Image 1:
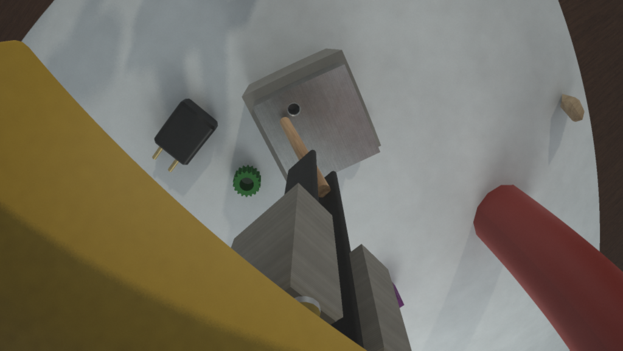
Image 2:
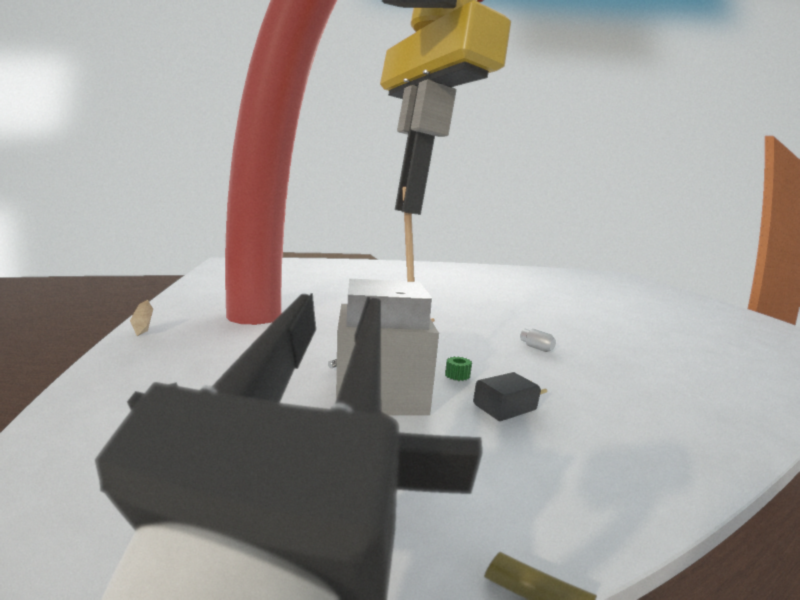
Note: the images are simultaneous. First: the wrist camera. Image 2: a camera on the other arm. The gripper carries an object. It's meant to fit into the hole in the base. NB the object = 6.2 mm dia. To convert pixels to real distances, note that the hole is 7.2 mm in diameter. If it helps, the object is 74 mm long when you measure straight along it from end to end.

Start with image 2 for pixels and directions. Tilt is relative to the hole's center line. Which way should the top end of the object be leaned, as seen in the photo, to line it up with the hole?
Right

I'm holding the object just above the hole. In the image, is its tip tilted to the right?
Yes

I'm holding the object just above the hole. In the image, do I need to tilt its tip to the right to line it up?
No

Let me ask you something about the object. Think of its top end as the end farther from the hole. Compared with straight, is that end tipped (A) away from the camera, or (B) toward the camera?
A

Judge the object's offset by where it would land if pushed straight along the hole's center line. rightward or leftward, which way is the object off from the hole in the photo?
rightward

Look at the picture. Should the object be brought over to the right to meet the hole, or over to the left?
left

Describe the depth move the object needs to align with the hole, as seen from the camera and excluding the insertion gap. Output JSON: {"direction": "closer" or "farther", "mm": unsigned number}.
{"direction": "closer", "mm": 3.9}
